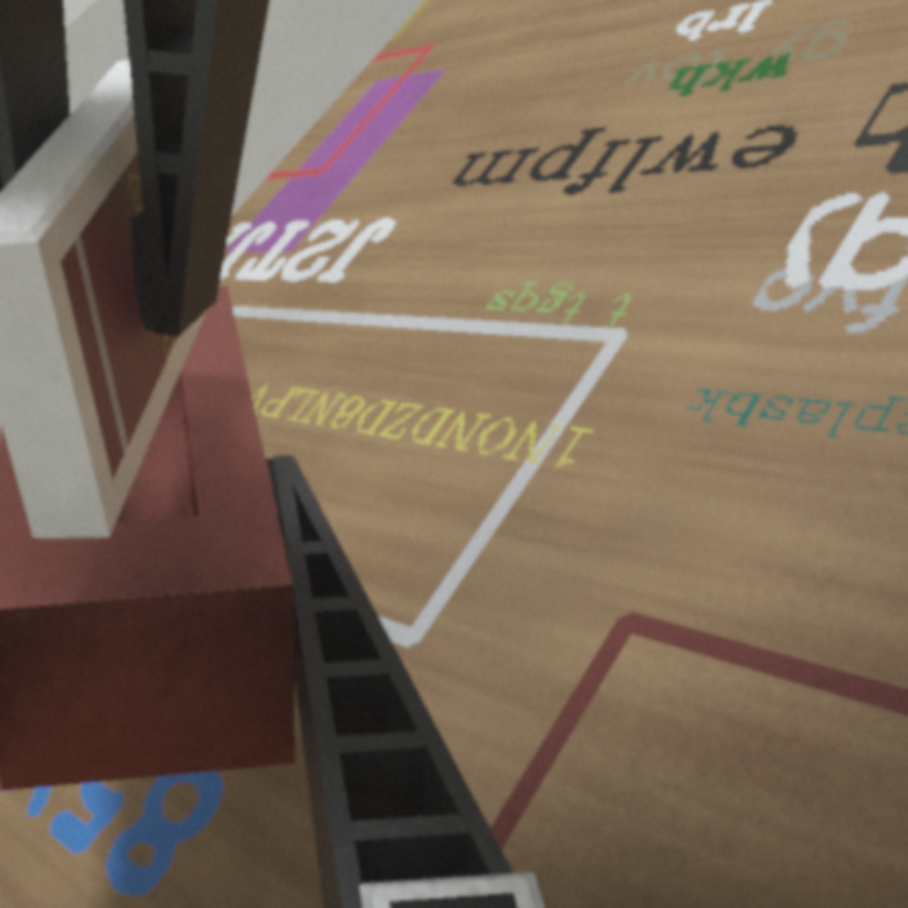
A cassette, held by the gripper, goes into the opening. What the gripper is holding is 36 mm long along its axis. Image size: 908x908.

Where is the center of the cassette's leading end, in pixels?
(140, 398)
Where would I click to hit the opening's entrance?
(146, 398)
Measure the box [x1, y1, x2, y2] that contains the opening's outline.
[107, 306, 198, 523]
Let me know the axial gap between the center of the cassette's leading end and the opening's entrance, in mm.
12 mm
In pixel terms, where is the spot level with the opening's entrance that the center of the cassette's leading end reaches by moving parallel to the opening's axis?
(146, 477)
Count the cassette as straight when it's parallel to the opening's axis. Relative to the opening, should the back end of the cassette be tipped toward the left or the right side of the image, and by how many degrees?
Toward the right side, 7 degrees
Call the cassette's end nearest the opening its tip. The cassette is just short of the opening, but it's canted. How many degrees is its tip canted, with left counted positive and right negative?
-7°
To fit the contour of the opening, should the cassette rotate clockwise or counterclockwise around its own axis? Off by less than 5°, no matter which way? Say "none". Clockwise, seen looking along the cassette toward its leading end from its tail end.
counterclockwise
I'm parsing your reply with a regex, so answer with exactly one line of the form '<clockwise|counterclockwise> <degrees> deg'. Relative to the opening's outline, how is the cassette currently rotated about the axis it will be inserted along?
clockwise 16 deg
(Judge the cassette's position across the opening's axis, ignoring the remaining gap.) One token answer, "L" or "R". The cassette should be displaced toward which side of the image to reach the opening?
R
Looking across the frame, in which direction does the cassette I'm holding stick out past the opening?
To the left.
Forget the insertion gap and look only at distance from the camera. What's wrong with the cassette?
Too close to the camera.
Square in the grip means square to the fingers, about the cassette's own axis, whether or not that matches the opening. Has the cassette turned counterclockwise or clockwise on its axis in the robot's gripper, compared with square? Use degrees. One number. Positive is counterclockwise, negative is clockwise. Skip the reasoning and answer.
14
